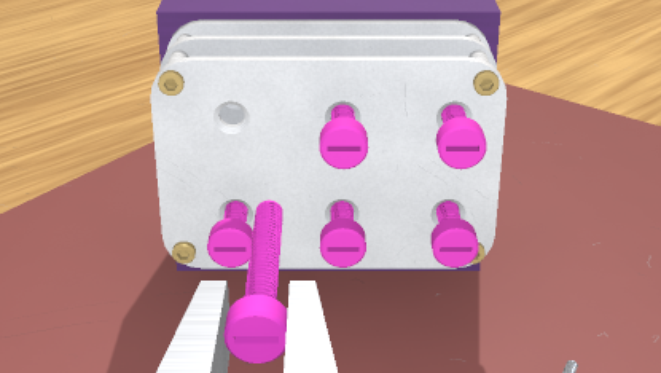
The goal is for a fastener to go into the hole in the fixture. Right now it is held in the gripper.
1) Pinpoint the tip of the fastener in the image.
(269,211)
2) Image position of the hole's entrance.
(231,117)
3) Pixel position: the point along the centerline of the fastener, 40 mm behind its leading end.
(257,327)
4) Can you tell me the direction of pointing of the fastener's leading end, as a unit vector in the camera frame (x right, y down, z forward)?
[0.00, -0.44, 0.90]
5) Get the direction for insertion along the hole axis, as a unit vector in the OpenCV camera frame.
[0.00, -0.44, 0.90]
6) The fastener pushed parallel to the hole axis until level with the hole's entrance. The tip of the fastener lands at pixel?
(277,130)
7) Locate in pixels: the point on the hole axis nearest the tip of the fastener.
(215,197)
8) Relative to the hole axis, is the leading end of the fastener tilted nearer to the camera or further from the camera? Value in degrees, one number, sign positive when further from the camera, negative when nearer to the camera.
0
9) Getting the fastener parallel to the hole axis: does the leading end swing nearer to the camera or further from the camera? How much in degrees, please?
0 degrees
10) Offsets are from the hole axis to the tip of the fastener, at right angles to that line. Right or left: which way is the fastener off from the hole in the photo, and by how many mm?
Right, 11.8 mm
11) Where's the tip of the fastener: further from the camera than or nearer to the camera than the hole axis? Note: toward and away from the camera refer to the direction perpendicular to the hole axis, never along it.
further
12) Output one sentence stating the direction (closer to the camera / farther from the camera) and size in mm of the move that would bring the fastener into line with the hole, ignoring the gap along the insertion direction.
Move it 1.6 mm closer to the camera.
